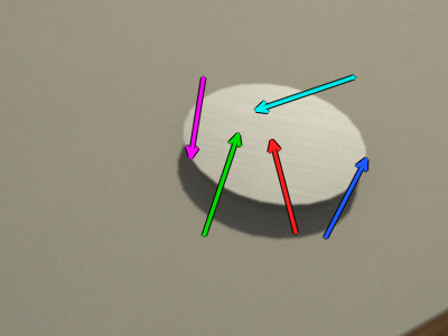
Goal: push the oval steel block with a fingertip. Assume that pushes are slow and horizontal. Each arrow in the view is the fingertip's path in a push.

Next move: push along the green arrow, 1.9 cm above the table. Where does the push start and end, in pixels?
From (204, 235) to (237, 135)

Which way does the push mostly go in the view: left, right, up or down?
up

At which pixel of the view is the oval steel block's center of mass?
(273, 148)

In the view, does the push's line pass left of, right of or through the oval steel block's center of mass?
Left of it

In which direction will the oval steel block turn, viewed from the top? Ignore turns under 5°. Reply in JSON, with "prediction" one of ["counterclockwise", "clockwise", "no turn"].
{"prediction": "clockwise"}
